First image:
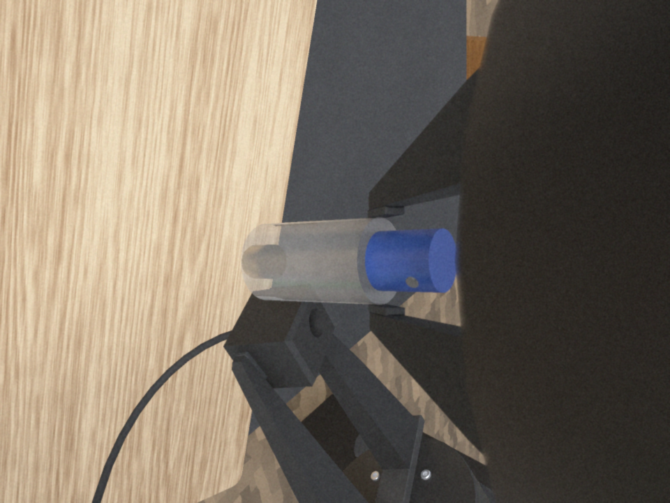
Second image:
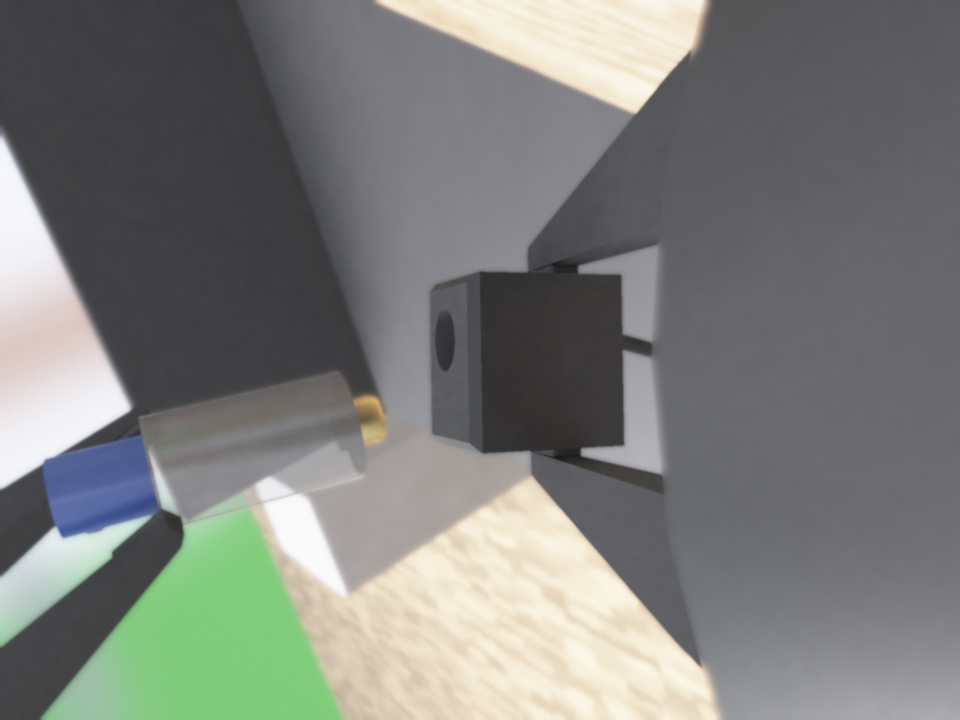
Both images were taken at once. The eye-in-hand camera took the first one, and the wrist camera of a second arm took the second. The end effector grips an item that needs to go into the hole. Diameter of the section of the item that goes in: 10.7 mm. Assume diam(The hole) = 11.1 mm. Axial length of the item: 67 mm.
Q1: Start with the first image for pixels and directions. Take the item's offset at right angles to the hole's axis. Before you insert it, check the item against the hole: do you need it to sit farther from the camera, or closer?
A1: Farther
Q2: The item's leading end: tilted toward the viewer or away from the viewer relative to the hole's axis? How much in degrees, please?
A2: 9.6° away
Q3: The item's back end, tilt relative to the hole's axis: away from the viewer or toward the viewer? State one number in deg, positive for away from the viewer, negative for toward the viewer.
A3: -9.6
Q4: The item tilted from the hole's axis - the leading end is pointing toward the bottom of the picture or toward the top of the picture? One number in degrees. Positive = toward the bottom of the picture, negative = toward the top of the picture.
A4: -7.0
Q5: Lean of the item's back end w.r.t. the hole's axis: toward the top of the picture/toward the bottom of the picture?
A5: Down
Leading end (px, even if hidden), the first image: (251, 261)
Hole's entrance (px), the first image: (316, 322)
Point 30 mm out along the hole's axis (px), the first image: (390, 315)
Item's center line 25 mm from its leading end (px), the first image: (313, 261)
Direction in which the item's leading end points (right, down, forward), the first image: [-0.81, 0.01, 0.59]
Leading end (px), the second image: (379, 416)
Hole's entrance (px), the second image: (444, 340)
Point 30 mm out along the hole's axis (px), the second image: (271, 341)
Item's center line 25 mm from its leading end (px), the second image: (266, 445)
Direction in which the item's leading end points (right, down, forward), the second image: [0.92, -0.22, 0.33]
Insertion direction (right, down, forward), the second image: [0.94, -0.01, 0.35]
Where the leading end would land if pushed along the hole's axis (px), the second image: (384, 416)
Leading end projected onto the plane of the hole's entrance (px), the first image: (248, 262)
